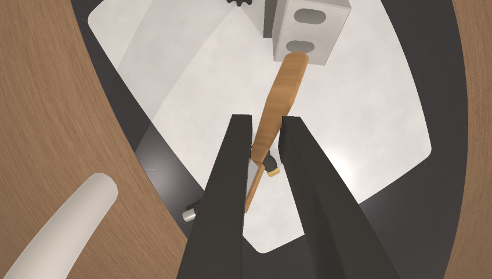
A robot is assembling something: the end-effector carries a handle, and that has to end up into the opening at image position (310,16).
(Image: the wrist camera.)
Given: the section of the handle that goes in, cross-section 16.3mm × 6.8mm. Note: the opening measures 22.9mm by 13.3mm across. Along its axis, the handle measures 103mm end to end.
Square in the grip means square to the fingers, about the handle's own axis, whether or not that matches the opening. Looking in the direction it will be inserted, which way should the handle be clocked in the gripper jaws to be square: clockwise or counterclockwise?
Clockwise
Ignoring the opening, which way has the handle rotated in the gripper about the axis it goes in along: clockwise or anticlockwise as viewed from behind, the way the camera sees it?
anticlockwise
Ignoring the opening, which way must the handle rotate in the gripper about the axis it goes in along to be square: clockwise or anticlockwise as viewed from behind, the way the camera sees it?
clockwise
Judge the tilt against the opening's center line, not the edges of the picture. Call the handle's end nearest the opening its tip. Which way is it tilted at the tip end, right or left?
right
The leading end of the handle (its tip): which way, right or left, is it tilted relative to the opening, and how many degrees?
Right, 20°
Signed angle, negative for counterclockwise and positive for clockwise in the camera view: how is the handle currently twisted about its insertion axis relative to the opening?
-29°
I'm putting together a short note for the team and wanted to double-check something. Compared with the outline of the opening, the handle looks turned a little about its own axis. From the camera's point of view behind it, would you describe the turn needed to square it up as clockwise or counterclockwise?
Clockwise
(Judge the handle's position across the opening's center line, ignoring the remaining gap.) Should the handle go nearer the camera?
Yes
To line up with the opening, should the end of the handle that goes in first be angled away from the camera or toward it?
toward
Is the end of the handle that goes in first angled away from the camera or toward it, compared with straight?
away
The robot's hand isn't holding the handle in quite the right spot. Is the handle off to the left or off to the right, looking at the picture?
It's off to the left.
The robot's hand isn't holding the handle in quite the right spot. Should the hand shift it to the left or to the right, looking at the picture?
It should shift it to the right.
